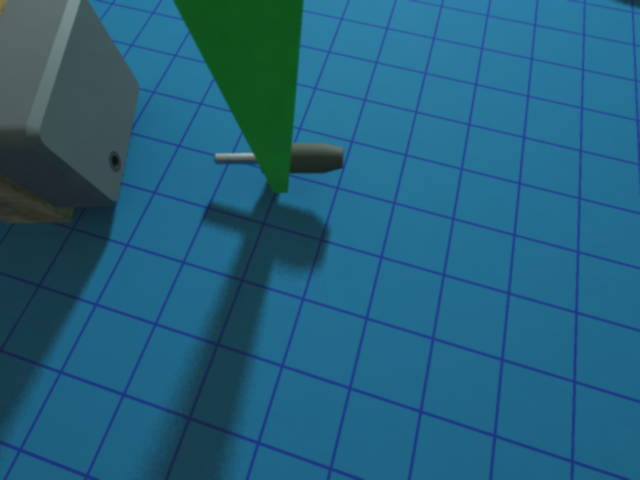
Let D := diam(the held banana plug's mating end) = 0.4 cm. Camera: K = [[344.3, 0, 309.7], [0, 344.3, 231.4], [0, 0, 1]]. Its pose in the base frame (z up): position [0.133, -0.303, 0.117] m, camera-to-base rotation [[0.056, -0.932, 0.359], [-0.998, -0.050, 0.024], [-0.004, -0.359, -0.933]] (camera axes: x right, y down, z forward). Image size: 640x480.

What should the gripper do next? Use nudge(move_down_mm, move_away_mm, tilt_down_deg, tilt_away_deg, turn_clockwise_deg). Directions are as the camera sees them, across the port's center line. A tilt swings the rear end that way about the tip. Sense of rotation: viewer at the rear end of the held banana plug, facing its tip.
nudge(0.2, -4.4, -1, 9, 0)
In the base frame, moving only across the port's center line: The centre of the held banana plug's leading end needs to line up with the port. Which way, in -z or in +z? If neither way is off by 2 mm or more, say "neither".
+z
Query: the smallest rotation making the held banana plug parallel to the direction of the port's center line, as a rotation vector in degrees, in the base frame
[7, 1, 5]
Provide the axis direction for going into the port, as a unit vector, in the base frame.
[-0.07, 1.00, 0.00]
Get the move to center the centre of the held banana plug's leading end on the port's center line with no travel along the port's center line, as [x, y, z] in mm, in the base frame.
[-2.6, -0.2, 3.6]
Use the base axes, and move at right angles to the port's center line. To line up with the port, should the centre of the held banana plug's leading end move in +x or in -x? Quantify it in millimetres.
-x, 3 mm
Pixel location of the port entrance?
(115, 161)
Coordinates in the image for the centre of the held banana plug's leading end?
(215, 159)
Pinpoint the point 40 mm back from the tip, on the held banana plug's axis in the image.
(324, 158)
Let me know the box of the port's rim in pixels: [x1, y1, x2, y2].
[111, 155, 118, 167]
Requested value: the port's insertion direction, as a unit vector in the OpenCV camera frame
[-1.00, 0.02, 0.00]
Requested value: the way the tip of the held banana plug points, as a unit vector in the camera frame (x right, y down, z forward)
[-0.99, -0.02, 0.14]
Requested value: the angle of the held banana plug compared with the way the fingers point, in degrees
83°
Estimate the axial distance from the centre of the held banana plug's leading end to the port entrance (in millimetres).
34 mm
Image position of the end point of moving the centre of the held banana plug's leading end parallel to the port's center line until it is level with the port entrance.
(121, 160)
